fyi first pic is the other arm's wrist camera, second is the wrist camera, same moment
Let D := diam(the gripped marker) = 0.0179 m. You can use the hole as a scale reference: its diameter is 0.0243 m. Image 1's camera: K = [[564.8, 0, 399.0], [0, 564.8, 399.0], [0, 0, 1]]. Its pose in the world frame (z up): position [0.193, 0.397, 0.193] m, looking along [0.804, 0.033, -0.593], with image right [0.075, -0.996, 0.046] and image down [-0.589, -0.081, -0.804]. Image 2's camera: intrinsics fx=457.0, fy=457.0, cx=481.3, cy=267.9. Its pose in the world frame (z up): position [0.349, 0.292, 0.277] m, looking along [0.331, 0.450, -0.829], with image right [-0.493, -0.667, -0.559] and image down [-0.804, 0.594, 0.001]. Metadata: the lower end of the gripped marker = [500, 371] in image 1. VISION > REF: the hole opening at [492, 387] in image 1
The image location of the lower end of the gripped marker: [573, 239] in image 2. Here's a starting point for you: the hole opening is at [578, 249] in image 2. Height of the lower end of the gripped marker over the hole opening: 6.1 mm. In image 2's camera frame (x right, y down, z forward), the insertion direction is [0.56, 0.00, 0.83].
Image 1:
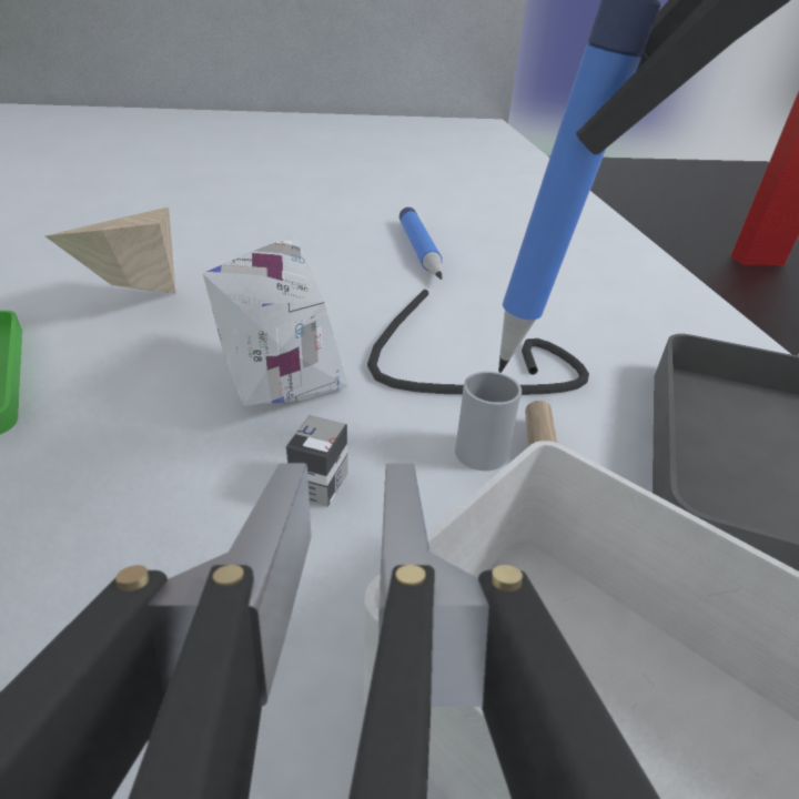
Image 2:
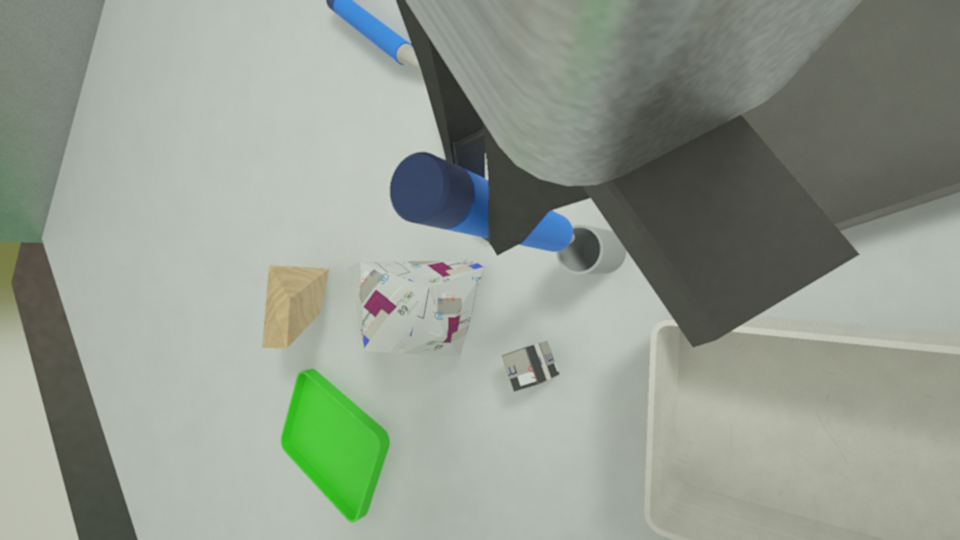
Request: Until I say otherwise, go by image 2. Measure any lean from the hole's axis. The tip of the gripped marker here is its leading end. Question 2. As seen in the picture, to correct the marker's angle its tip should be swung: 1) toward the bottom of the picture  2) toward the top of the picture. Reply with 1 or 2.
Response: 2
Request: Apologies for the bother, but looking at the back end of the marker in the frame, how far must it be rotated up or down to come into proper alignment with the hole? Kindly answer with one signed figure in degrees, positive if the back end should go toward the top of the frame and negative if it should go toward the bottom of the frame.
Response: -3°
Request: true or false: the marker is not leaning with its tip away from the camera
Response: false
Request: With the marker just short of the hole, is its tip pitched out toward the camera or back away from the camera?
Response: Back away from the camera
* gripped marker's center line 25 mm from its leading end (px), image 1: [515, 327]
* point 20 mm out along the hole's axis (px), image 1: [499, 350]
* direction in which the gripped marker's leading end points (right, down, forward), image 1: [-0.17, 0.76, 0.63]
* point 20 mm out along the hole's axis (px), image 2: [563, 248]
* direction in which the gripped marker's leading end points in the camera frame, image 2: [0.45, 0.03, 0.89]
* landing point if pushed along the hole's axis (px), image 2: [578, 239]
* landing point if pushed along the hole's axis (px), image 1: [498, 382]
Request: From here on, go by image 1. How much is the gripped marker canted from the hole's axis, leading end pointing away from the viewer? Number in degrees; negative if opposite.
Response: 2
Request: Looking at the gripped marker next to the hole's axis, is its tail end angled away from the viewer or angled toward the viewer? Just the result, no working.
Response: toward
